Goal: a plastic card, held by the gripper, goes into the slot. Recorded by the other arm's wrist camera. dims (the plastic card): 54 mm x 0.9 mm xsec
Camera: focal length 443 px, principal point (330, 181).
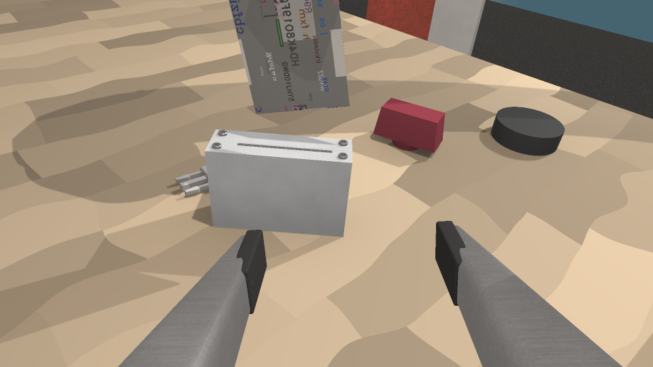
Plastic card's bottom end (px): (302, 109)
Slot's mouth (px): (284, 147)
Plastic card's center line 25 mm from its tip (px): (295, 67)
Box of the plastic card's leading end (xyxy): [258, 105, 347, 113]
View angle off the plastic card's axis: 65°
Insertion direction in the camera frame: [-0.07, 0.81, 0.58]
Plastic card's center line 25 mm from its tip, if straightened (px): (303, 67)
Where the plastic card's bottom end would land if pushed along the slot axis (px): (300, 144)
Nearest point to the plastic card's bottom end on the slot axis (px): (284, 112)
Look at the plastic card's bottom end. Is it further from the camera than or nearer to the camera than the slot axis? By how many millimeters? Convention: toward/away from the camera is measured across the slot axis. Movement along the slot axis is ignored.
4.3 mm further
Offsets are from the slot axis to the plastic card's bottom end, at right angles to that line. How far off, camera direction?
4.3 mm too far from the camera.
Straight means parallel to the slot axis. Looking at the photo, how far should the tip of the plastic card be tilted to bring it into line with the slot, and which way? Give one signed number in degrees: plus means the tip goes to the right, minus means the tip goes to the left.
-11°
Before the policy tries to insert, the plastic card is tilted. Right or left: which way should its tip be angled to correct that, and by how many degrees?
Left, 11 degrees
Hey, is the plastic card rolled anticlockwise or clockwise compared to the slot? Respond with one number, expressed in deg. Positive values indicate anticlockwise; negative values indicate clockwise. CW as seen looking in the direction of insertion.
-2
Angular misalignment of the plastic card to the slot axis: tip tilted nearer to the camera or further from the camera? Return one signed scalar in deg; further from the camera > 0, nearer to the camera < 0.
-2
